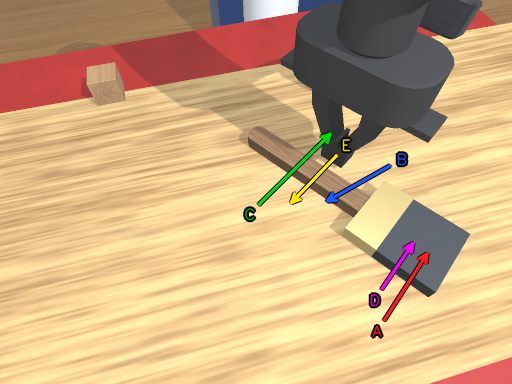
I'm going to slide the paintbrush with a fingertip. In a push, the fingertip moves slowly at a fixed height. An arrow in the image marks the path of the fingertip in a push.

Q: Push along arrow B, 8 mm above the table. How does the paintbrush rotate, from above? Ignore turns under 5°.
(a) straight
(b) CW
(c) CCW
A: c
